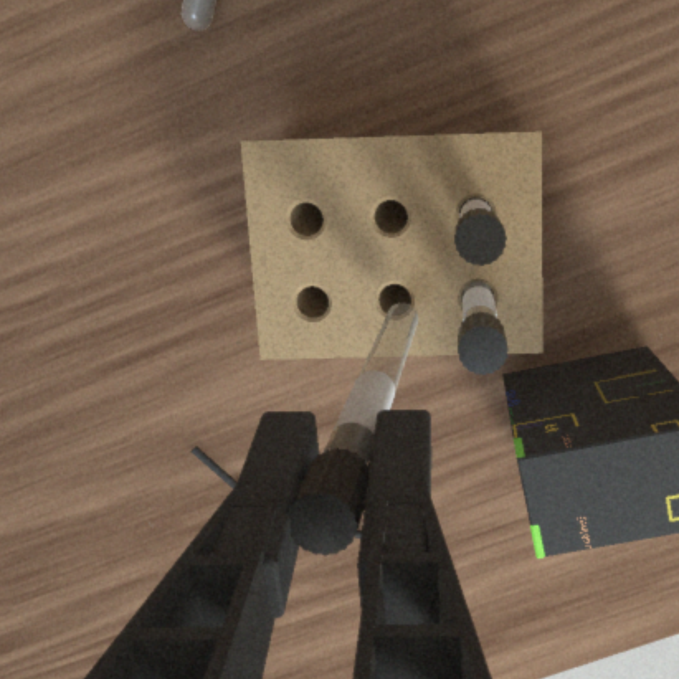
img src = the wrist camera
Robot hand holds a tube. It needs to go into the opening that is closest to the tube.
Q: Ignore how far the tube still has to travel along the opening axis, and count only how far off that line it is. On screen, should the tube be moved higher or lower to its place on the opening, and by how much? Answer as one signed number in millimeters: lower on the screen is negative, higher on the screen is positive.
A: +2.5 mm

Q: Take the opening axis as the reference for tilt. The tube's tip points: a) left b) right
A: b

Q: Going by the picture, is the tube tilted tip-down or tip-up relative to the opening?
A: tip-up

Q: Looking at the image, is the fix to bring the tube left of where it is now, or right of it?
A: The fix is to bring it left.
